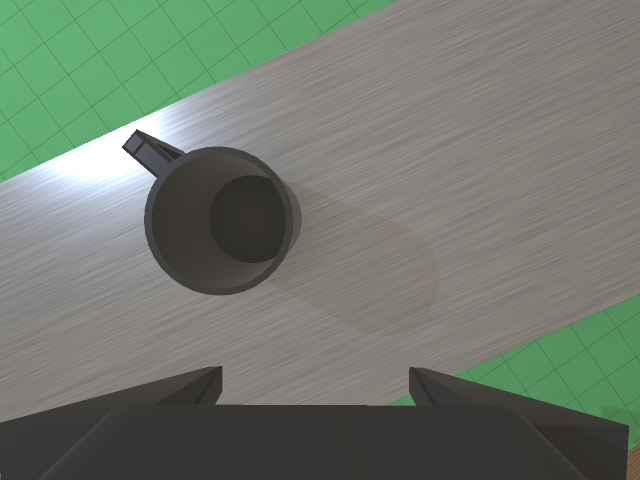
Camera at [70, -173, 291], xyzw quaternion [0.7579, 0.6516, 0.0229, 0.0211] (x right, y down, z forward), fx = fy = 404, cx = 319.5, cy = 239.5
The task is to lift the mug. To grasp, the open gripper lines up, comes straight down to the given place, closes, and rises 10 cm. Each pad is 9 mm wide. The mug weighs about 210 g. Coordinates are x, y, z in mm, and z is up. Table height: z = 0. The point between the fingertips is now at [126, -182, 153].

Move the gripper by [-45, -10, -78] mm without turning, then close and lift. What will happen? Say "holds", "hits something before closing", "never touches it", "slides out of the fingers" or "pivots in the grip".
holds

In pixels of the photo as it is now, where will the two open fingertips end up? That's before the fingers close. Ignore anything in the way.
[225, 240] and [346, 241]

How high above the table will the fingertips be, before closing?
75 mm

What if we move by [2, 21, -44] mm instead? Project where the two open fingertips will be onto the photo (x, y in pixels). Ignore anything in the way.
[291, 336] and [433, 337]

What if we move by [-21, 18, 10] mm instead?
[259, 319] and [460, 320]
